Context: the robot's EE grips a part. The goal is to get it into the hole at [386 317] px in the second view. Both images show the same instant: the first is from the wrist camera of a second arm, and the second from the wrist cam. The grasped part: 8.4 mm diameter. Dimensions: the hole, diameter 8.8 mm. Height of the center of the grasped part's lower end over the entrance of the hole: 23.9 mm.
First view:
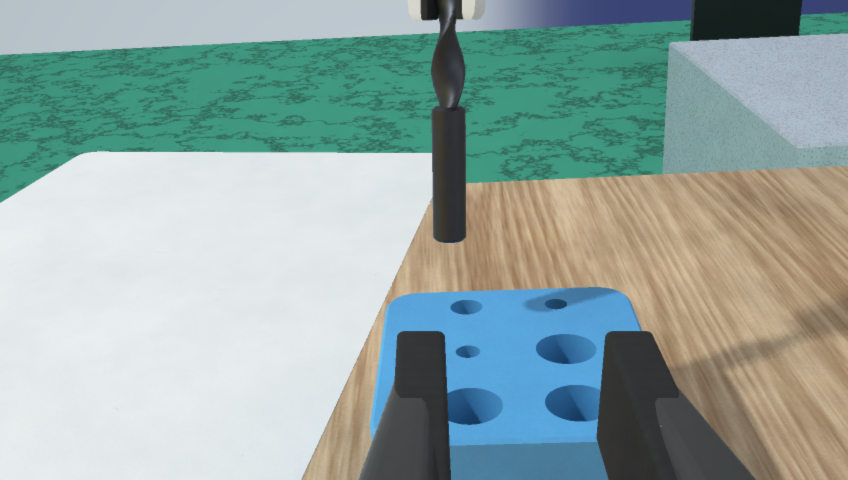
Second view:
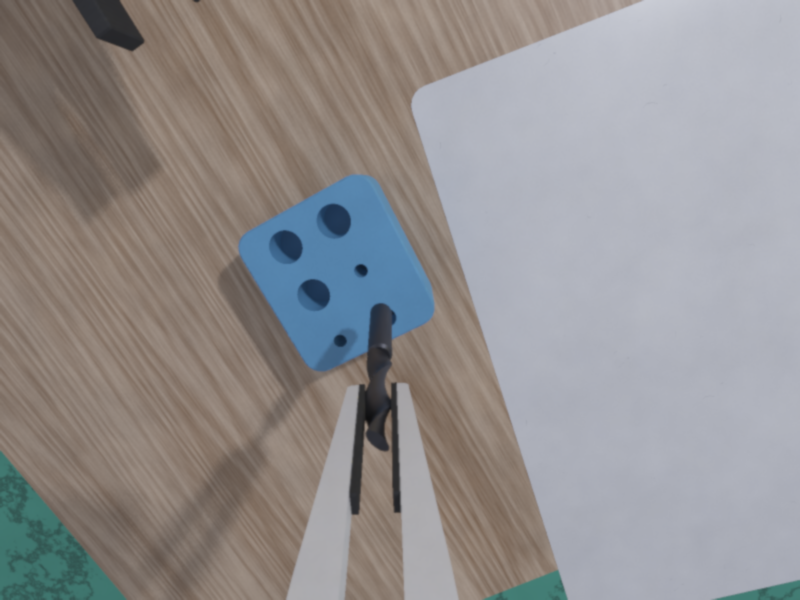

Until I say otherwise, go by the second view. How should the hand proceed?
Tilt the part's rear end 5° left and 9° to the near side, pivoting on its leading end. Move the part 3.0 mm right and 9.4 mm to the far side. Then slide it straight in.
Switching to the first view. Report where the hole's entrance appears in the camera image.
(466, 307)
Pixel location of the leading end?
(449, 240)
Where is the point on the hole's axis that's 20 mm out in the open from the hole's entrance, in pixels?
(464, 239)
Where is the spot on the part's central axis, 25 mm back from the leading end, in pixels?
(448, 141)
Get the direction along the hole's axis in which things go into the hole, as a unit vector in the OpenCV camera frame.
[0.05, 0.92, 0.39]
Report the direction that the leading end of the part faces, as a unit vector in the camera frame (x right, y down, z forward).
[0.02, 0.97, 0.23]
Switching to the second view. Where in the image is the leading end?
(380, 311)
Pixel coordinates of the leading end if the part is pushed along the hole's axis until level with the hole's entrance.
(384, 296)
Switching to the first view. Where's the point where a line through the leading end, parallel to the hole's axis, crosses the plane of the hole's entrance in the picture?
(453, 323)
